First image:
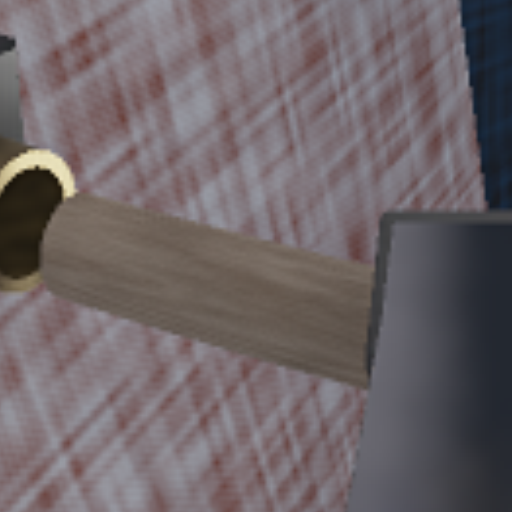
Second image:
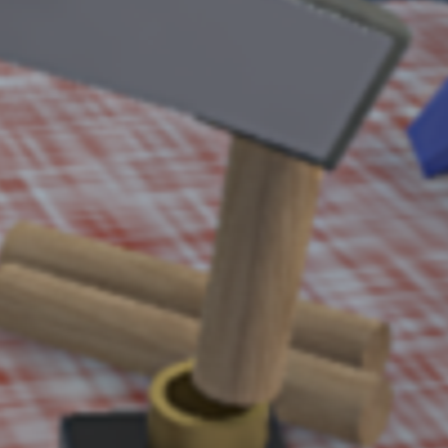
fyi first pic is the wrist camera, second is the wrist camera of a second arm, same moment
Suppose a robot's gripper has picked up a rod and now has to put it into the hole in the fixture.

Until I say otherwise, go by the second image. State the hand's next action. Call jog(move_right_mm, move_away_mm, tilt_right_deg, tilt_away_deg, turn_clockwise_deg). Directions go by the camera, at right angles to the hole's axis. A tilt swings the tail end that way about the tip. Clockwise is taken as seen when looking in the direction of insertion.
jog(-3.7, 2.2, -4, -2, 0)
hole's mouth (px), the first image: (27, 223)
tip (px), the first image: (73, 245)
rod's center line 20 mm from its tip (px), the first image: (214, 286)
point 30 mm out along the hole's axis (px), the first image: (229, 297)
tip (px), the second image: (236, 379)
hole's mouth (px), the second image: (209, 393)
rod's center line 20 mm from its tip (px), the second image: (258, 259)
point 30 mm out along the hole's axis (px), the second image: (223, 214)
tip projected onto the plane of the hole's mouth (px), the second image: (234, 404)
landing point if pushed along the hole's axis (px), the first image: (47, 235)
